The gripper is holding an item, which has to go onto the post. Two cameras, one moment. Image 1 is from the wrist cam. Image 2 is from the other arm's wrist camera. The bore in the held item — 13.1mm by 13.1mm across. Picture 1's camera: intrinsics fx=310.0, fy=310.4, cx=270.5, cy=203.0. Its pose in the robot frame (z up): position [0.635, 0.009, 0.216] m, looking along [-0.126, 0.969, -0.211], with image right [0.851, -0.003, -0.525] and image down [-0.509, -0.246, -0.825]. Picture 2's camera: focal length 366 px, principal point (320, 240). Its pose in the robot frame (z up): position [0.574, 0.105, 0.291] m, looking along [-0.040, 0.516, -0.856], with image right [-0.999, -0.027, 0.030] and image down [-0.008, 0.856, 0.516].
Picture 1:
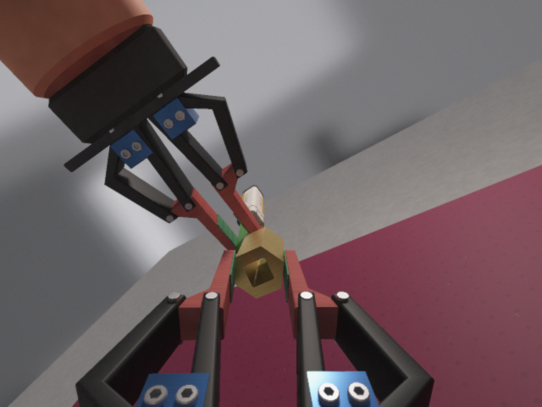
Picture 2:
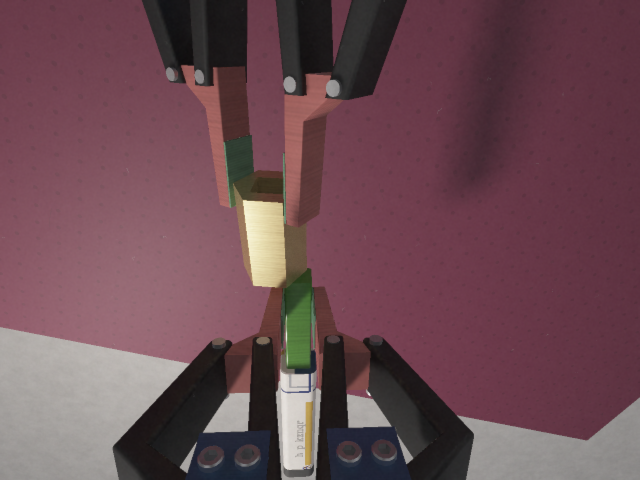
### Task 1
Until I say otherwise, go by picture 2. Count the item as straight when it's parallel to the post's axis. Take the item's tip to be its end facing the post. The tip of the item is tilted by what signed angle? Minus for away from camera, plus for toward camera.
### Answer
-9°

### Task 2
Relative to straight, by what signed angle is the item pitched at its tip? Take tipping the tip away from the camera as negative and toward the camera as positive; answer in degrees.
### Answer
-9°

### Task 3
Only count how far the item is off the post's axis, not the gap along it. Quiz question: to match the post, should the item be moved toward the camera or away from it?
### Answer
Toward it

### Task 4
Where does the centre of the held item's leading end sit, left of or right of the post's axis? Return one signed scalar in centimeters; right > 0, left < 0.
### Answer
-1.07

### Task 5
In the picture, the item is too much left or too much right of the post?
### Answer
Too much left

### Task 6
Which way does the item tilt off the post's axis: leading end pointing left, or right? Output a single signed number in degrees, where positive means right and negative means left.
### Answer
1

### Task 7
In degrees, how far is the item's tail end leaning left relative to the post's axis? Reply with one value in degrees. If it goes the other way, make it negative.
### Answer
1

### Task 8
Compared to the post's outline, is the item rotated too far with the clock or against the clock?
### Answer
with

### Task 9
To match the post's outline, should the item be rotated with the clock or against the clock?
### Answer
against
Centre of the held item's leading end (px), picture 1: (263, 248)
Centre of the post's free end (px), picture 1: (248, 251)
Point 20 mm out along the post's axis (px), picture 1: (246, 265)
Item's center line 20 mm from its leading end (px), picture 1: (261, 257)
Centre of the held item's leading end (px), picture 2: (275, 268)
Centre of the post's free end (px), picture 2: (298, 275)
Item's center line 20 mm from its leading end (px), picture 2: (272, 234)
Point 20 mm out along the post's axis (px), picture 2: (298, 237)
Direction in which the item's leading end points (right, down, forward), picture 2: [-0.02, 0.80, 0.60]
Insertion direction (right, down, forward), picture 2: [-0.03, 0.88, 0.47]
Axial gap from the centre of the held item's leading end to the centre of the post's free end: 0.21 cm
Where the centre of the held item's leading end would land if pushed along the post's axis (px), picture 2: (275, 272)
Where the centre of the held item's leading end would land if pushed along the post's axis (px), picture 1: (263, 246)

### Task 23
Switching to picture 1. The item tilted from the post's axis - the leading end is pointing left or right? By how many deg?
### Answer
Right, 4°

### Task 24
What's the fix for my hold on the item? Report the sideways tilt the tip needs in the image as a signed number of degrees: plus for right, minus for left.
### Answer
-4°

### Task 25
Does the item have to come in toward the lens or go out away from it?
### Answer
out

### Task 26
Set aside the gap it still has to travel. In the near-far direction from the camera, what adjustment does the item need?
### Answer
Move it farther from the camera.
